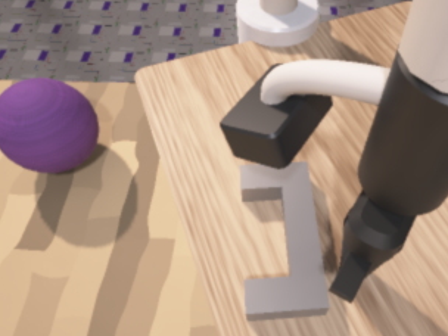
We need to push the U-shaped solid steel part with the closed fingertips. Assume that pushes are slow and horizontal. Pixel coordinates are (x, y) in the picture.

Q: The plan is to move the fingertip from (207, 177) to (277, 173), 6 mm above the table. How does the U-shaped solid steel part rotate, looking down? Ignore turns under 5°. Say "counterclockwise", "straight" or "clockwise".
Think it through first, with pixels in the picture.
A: In the picture, it goes mostly right.
The center of mass is at (288, 234).
The push's line passes above the center of mass.
Pushing right, above the center of mass, turns it clockwise.
Answer: clockwise
